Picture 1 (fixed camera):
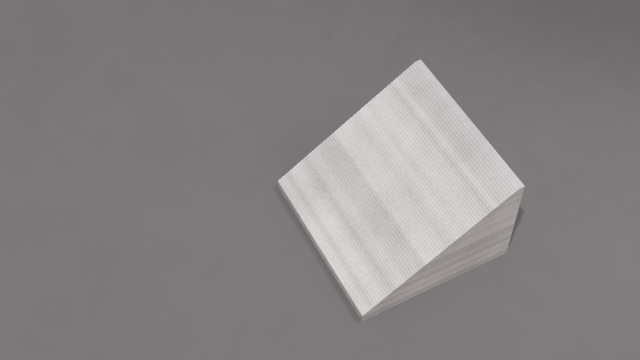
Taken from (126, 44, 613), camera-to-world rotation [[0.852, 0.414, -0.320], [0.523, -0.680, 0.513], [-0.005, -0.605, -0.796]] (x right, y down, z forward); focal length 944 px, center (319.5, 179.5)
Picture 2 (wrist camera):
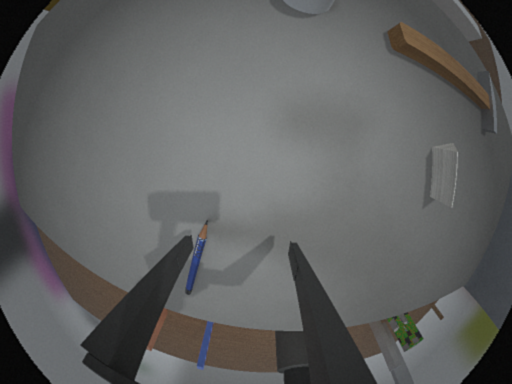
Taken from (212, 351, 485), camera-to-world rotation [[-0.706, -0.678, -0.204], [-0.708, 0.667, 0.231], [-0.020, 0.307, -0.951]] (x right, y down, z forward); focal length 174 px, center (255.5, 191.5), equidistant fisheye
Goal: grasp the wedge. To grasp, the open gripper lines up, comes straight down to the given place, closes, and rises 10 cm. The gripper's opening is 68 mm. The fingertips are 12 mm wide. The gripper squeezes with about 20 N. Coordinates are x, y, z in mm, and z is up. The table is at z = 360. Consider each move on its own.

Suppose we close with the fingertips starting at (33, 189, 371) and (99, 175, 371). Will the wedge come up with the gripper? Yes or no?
No

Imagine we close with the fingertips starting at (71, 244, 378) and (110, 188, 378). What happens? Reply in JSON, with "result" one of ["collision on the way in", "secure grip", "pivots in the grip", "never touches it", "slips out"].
{"result": "slips out"}
